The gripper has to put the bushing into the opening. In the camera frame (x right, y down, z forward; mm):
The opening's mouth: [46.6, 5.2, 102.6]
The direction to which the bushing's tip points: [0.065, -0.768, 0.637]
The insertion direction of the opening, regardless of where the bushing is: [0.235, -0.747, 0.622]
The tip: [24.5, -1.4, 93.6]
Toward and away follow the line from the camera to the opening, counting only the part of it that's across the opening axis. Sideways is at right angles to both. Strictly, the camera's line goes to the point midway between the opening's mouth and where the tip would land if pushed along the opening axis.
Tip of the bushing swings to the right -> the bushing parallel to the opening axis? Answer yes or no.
yes

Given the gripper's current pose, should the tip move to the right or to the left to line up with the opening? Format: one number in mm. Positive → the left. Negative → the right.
-17.7

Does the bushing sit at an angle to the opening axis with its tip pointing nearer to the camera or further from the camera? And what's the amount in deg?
3 degrees nearer

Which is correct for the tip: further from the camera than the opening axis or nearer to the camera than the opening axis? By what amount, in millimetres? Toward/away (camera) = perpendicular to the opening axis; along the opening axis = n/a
16.1 mm nearer
